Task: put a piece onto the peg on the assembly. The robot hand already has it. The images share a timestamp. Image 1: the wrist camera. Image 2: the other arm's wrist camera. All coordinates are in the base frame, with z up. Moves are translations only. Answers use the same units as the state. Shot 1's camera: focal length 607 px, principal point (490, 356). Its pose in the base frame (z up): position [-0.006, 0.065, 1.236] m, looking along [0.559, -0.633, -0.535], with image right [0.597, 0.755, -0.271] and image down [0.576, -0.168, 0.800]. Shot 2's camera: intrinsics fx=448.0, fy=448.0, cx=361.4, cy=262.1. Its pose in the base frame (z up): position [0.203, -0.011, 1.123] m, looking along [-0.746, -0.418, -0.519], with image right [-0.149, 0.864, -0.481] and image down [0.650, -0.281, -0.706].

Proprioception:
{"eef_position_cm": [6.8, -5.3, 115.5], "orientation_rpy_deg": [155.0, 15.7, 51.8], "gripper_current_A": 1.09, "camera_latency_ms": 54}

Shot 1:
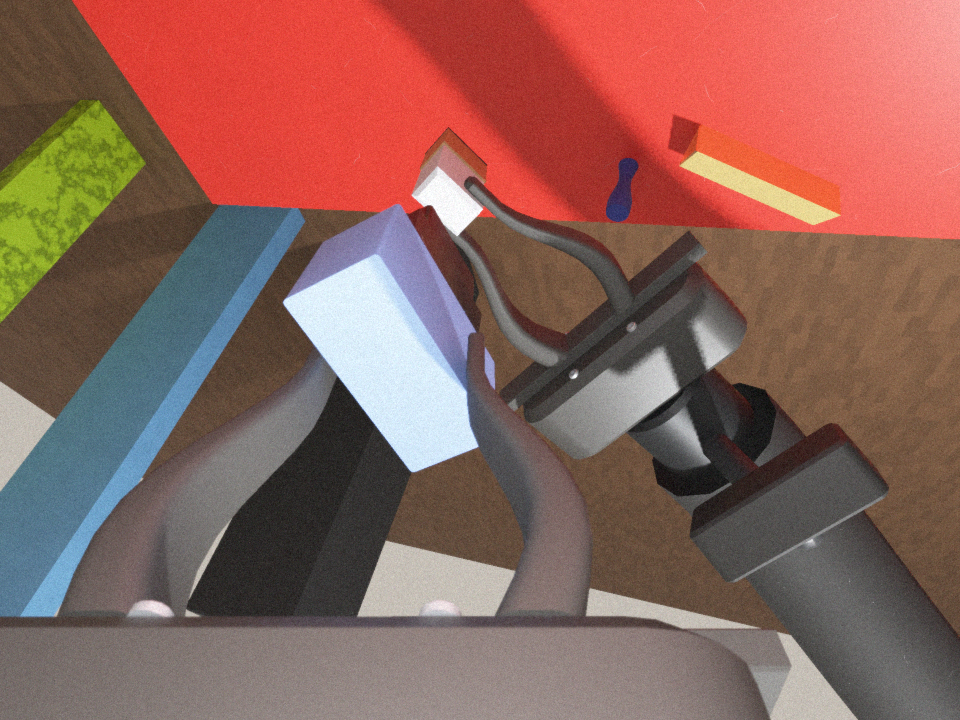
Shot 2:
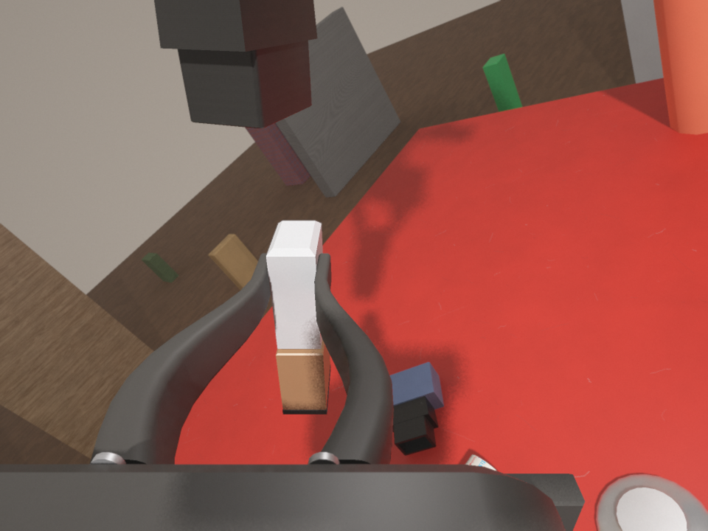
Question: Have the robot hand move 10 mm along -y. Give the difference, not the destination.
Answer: [0.0, -1.0, 0.0]
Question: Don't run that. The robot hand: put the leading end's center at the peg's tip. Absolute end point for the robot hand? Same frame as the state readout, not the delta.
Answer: [7.3, -6.4, 111.5]
